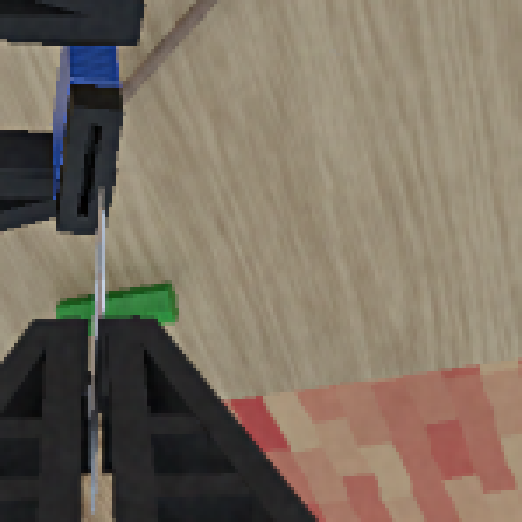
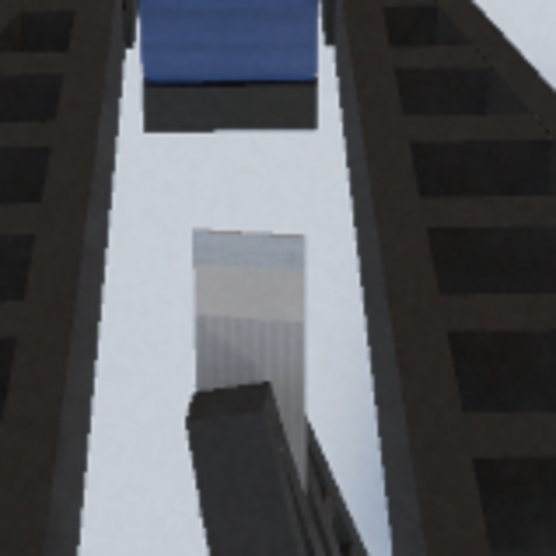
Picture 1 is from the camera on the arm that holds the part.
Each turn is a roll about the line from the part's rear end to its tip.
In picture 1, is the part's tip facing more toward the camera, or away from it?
Away
